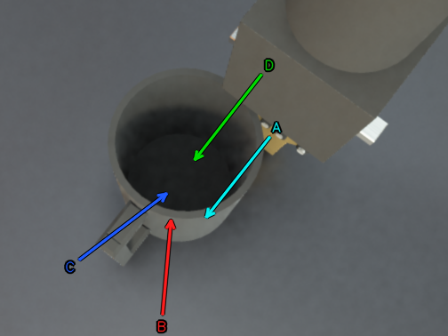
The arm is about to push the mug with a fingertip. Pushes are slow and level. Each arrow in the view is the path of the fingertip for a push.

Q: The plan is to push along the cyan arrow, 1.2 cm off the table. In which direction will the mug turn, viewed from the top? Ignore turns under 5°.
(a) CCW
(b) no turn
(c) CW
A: c
